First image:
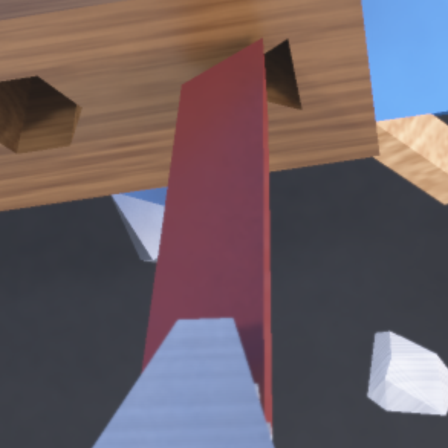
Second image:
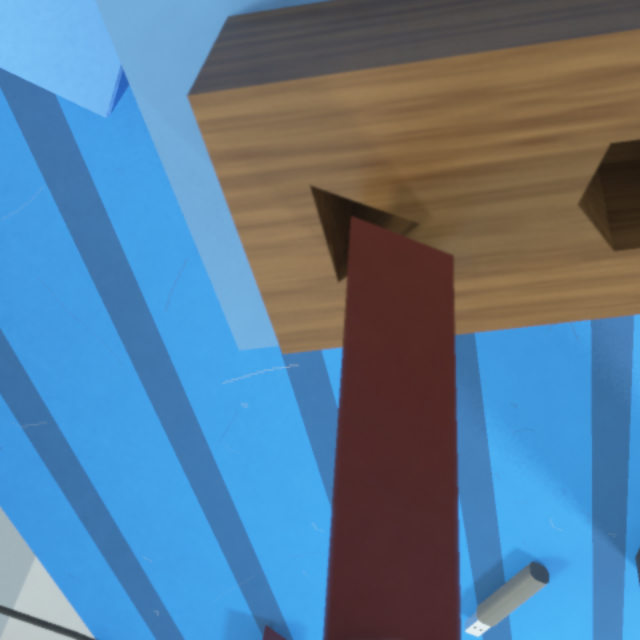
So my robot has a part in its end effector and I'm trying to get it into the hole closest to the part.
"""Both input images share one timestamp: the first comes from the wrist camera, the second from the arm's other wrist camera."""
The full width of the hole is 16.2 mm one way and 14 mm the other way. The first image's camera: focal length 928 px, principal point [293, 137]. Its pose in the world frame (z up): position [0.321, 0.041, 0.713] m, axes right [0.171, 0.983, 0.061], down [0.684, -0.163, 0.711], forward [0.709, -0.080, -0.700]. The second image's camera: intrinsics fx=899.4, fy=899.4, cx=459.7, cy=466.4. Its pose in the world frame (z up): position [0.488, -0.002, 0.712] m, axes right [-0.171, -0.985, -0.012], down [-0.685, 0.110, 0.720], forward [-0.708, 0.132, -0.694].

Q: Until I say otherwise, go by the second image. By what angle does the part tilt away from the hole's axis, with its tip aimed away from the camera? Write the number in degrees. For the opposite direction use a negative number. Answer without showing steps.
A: -11.0
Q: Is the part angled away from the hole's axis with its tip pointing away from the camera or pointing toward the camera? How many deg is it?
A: toward, 11.0 degrees
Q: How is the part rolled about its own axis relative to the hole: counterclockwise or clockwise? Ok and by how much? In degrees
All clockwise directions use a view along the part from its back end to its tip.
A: clockwise, 6.7 degrees
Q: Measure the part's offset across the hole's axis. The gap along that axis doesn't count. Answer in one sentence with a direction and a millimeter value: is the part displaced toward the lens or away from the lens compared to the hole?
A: It is displaced 1.3 mm away from the lens.
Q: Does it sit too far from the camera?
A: Yes.
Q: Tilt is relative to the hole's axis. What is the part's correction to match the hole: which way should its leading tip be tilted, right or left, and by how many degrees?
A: Right, 3.9 degrees
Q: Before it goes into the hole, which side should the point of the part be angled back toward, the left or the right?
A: It should be angled back toward the right.
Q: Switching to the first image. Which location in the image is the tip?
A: [237, 82]
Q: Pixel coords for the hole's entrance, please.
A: [267, 79]
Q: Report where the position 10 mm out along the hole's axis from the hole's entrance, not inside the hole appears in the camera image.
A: [270, 122]
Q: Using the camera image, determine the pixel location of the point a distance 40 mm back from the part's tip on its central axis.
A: [231, 244]
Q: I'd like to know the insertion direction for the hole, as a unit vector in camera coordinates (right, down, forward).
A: [-0.06, -0.71, 0.70]
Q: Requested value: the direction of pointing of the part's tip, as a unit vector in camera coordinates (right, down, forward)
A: [-0.03, -0.56, 0.83]
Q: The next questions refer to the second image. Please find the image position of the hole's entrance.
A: [356, 232]
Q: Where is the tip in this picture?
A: [390, 257]
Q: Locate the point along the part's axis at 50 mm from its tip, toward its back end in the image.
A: [379, 576]
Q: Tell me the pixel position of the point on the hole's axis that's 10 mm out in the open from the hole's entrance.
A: [349, 272]
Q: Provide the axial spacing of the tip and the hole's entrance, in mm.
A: 2.8 mm
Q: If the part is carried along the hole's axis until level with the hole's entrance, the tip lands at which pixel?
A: [391, 246]
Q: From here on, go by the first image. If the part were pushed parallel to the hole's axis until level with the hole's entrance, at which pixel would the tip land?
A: [237, 70]
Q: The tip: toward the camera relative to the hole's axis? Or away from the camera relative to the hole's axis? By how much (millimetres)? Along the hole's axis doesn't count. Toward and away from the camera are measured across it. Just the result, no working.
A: toward, 2.3 mm
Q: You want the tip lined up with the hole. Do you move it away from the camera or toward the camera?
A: away
